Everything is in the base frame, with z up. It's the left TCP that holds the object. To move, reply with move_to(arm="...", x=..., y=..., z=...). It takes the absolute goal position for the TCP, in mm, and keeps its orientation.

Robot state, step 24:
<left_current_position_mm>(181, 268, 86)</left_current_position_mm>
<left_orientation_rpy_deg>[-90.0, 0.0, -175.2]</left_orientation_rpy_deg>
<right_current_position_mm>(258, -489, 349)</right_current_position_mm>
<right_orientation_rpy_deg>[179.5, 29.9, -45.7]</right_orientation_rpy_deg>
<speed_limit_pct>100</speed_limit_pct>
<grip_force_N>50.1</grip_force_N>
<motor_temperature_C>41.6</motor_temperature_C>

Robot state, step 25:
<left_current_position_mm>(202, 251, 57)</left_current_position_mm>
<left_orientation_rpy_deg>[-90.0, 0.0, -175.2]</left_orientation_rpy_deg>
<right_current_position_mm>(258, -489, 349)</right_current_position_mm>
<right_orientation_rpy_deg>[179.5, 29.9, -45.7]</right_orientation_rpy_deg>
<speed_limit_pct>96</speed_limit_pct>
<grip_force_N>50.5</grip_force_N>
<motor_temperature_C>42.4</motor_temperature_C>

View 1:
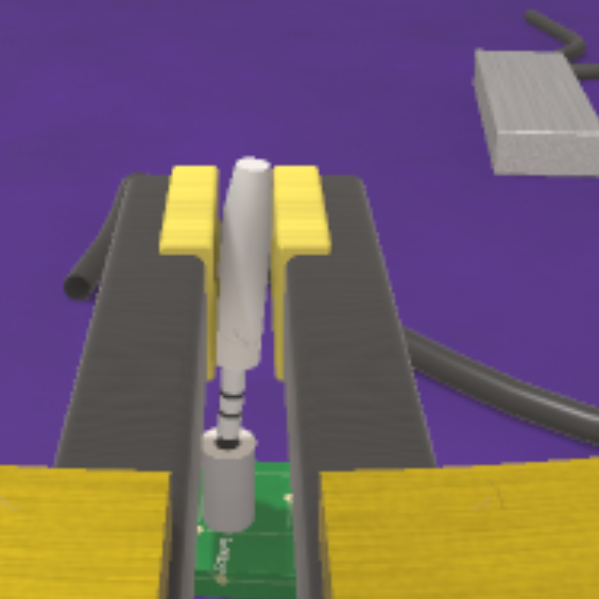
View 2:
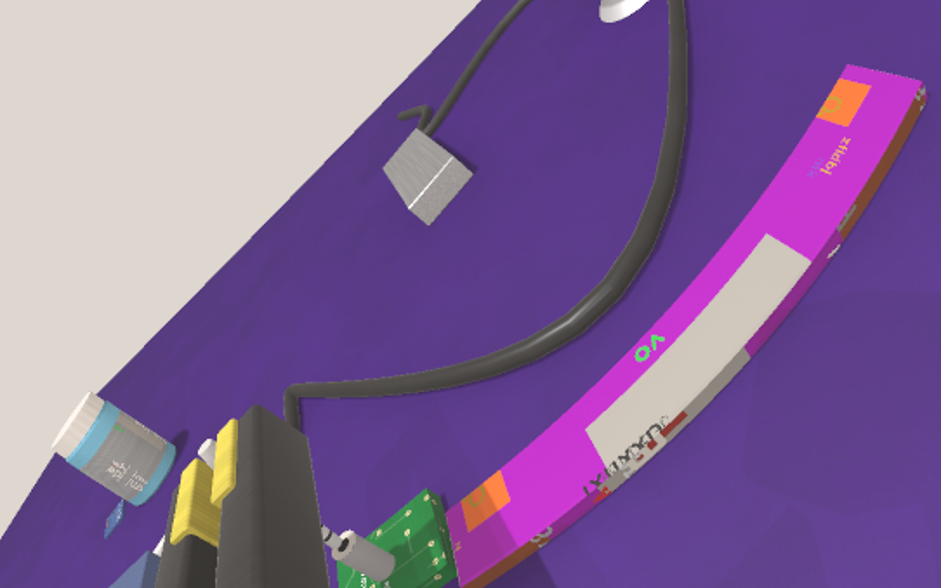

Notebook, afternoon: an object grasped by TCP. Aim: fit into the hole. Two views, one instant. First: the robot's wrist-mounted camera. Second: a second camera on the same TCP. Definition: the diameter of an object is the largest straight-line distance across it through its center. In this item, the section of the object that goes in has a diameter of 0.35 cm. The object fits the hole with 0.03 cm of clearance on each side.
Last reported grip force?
50.5 N

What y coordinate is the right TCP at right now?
-489 mm

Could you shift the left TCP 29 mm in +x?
move_to(arm="left", x=231, y=251, z=57)

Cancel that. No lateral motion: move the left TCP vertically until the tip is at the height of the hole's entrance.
move_to(arm="left", x=202, y=251, z=55)
